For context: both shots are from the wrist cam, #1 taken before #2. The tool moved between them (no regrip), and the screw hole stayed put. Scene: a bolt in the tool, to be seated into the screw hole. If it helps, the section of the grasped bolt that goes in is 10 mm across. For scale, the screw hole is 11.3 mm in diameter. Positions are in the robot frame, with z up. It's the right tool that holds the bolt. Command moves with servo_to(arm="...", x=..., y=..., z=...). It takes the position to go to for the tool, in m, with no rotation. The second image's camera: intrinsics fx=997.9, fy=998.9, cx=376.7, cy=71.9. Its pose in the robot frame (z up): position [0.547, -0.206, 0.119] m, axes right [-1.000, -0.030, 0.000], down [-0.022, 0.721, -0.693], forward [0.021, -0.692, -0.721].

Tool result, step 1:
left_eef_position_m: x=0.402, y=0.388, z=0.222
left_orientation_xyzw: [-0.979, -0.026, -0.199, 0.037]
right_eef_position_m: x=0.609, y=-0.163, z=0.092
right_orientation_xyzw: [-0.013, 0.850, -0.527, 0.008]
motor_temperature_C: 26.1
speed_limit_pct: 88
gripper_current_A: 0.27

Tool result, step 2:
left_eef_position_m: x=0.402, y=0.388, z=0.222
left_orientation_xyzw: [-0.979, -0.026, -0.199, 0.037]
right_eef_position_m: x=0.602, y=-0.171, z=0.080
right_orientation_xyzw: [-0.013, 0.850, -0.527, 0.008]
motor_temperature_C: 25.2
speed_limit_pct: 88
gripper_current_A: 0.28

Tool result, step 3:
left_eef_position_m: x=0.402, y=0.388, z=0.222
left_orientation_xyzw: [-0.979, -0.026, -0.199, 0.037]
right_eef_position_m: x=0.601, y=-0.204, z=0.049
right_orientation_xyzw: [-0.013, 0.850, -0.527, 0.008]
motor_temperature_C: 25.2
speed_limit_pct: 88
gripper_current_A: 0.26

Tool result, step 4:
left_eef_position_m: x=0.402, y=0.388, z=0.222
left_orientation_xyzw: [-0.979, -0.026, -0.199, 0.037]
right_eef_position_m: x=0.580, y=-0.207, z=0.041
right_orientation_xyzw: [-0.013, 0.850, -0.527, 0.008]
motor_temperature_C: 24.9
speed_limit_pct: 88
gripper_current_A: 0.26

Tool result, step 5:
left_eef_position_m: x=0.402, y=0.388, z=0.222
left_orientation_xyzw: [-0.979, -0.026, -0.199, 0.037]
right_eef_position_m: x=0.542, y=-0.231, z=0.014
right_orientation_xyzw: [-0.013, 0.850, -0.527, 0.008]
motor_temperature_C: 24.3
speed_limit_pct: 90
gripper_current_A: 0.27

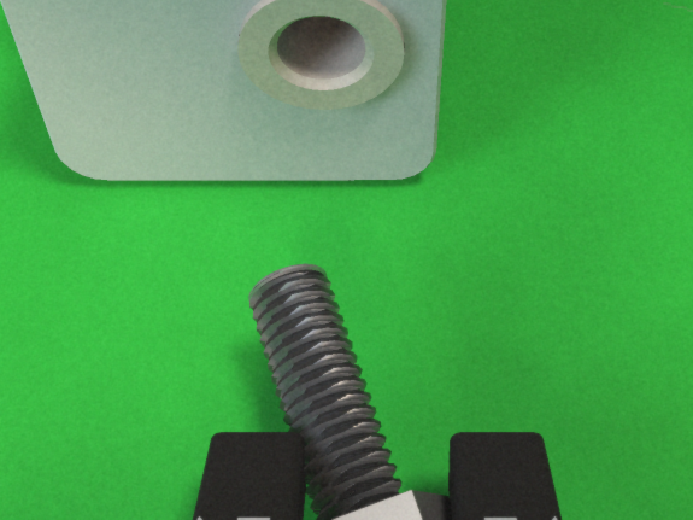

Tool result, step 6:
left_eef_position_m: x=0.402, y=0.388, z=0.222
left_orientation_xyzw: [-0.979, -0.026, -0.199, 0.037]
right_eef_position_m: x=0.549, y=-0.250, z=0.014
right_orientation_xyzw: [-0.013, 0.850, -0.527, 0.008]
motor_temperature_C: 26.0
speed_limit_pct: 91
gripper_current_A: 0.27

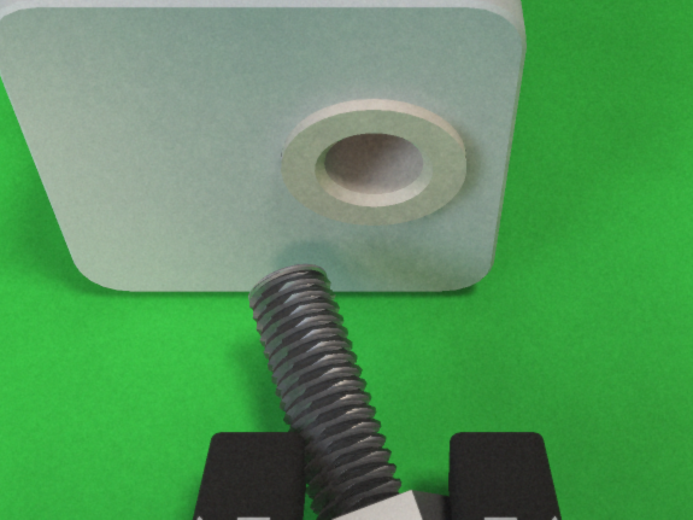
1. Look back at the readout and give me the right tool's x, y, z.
x=0.549, y=-0.250, z=0.014
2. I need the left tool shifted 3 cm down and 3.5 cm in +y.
servo_to(arm="left", x=0.402, y=0.423, z=0.192)
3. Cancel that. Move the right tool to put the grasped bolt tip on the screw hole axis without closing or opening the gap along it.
servo_to(arm="right", x=0.539, y=-0.250, z=0.027)
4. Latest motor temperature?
26.0 C
